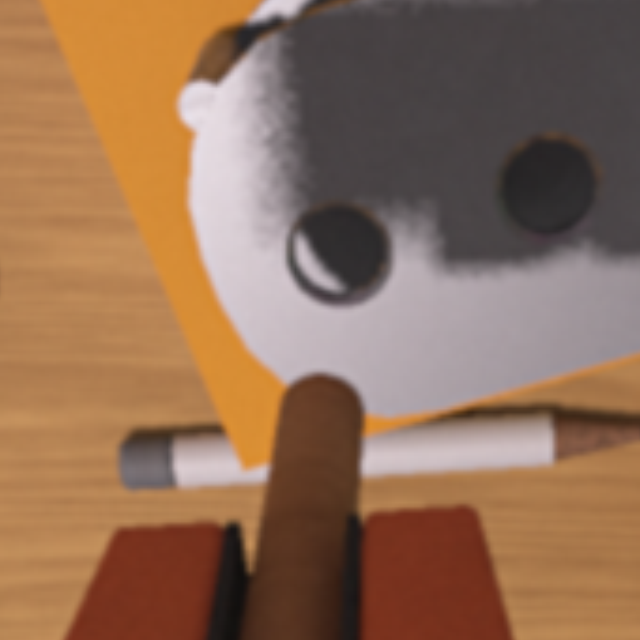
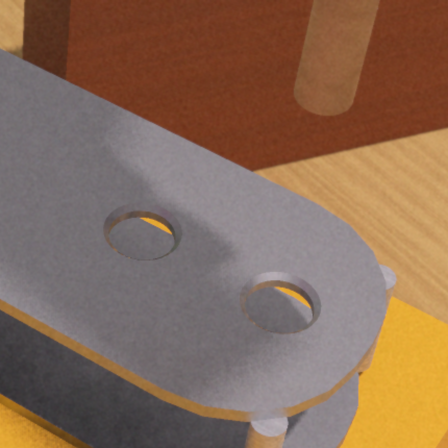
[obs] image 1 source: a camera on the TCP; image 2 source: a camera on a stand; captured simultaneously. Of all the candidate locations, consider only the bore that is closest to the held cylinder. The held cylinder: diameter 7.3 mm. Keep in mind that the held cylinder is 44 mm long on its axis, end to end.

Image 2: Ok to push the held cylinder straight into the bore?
Yes. It's lined up and straight, so slide it straight in.
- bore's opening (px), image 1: (339, 254)
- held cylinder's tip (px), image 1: (322, 413)
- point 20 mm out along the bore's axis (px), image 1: (333, 330)
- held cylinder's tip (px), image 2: (323, 95)
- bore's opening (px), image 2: (280, 302)
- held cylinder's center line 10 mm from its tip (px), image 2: (338, 31)
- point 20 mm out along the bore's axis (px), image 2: (302, 203)
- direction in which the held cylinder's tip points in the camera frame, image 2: [-0.05, 0.65, 0.76]
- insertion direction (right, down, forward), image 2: [-0.03, 0.65, 0.76]
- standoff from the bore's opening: 39.7 mm
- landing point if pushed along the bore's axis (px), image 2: (276, 306)
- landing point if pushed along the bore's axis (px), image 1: (337, 246)
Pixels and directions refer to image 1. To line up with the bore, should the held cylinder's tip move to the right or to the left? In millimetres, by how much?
right, 0.3 mm
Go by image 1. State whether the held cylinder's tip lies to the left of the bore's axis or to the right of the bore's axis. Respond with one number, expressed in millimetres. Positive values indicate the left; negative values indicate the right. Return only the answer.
0.3
